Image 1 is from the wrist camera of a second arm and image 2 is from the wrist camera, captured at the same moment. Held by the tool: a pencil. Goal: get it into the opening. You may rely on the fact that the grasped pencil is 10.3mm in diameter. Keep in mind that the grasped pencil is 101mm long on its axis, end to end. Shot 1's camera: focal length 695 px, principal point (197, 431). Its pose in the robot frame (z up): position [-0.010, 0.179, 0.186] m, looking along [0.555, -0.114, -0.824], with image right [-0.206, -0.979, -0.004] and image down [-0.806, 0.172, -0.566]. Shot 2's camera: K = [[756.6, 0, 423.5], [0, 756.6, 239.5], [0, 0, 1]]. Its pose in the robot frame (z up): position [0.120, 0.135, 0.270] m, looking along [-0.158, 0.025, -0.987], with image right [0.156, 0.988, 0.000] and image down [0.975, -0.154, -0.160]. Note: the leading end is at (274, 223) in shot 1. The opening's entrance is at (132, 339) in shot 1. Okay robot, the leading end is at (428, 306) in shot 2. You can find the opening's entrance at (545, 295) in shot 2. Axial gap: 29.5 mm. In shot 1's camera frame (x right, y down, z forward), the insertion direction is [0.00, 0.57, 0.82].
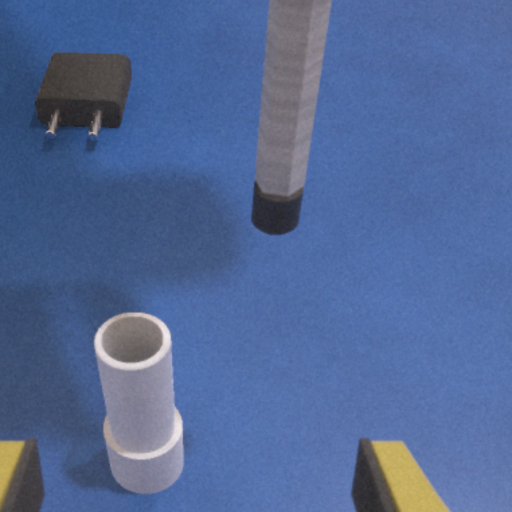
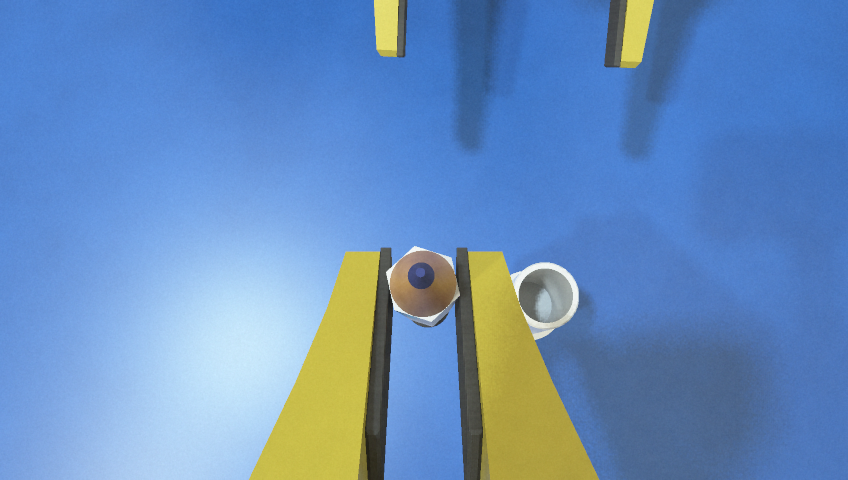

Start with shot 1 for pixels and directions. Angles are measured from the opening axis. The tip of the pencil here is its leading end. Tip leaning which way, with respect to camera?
Toward the camera.

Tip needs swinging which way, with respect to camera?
Away from the camera.

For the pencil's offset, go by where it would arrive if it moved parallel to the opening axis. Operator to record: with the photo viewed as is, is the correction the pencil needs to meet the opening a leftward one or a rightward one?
Leftward

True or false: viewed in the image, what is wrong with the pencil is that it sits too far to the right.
True

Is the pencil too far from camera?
Yes

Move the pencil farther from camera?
No

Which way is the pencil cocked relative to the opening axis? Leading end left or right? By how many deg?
left, 1°

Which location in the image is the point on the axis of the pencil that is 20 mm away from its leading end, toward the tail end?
(284, 137)

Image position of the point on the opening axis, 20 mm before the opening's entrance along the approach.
(125, 278)

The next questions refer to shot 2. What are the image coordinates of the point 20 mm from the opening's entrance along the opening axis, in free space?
(558, 288)

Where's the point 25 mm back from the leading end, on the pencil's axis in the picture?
(427, 301)

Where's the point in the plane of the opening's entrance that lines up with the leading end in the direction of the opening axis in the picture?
(427, 313)

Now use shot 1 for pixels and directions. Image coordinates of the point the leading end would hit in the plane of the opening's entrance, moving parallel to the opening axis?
(264, 318)

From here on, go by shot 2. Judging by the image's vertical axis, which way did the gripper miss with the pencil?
Down

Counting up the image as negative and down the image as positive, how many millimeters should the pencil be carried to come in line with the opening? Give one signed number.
-5.2 mm

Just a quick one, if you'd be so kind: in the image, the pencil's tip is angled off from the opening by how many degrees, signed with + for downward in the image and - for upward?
-2°

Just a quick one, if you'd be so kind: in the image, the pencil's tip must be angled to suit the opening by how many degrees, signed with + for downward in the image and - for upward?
+2°
